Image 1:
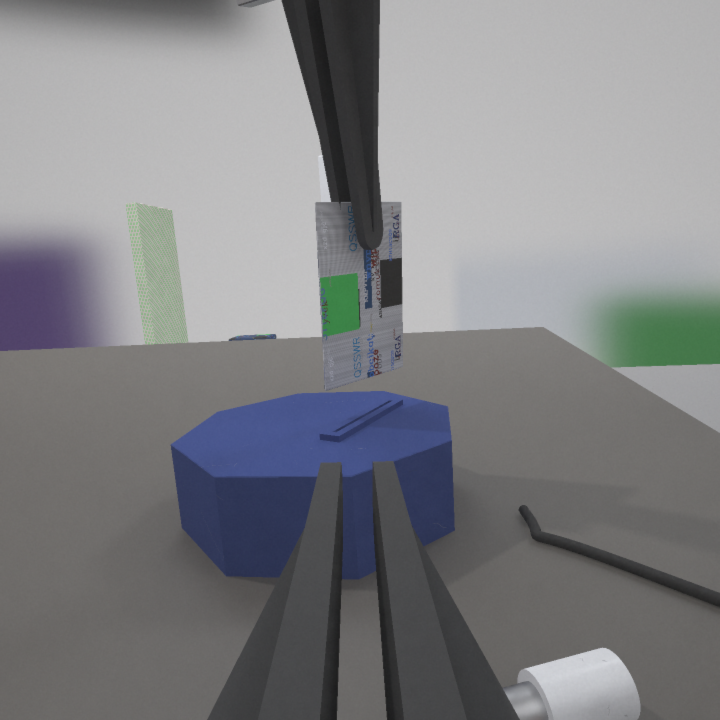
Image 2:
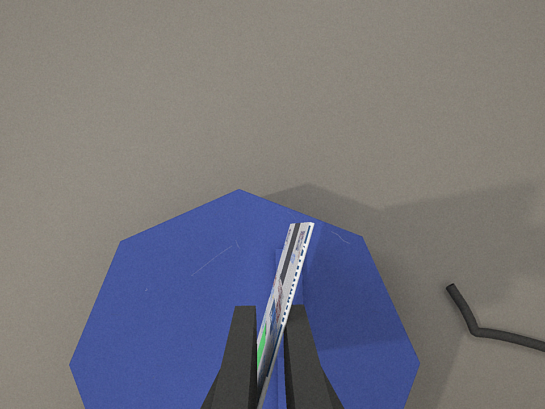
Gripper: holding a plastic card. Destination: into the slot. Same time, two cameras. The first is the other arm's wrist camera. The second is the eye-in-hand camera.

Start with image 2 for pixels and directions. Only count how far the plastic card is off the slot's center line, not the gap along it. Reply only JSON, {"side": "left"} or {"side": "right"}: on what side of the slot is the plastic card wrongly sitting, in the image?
{"side": "left"}
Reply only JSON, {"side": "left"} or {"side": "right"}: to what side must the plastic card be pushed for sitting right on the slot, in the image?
{"side": "right"}
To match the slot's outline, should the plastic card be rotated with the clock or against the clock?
against
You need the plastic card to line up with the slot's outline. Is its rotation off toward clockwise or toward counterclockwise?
It's off toward clockwise.
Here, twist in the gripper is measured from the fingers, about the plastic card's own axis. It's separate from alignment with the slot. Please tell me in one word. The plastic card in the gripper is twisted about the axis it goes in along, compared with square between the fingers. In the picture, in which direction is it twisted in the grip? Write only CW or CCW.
CW
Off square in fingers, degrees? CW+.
+17°
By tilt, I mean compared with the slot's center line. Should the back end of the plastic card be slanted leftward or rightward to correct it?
It should be slanted leftward.
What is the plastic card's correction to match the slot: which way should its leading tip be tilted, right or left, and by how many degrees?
Right, 4 degrees
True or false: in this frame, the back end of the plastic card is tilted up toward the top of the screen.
False
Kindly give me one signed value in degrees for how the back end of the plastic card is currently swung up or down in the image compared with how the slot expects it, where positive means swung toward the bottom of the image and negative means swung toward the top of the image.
+3°
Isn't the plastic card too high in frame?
Yes
